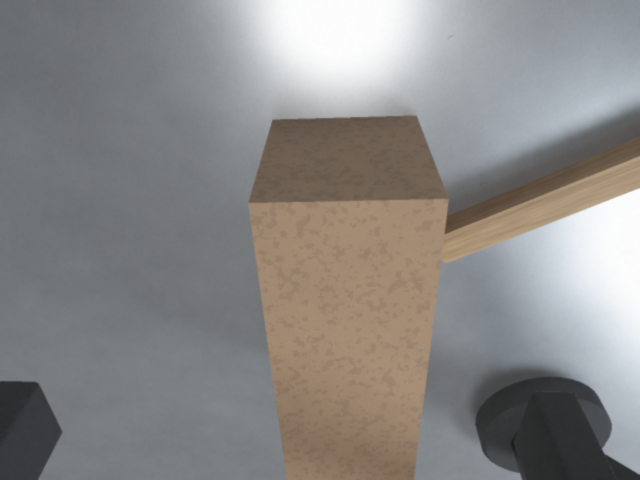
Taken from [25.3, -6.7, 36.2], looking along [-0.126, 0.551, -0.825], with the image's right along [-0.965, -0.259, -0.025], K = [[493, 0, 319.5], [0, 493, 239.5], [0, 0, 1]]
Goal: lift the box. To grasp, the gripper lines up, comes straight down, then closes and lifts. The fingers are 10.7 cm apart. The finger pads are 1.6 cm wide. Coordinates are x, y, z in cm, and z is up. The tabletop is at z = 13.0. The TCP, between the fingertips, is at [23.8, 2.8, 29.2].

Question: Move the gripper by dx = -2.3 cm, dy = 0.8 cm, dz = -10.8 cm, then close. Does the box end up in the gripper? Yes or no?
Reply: Yes

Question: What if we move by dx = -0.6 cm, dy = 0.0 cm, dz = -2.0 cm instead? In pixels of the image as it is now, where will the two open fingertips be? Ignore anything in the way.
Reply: [111, 348] and [519, 356]

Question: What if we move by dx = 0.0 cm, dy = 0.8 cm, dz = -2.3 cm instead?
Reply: [93, 354] and [480, 361]
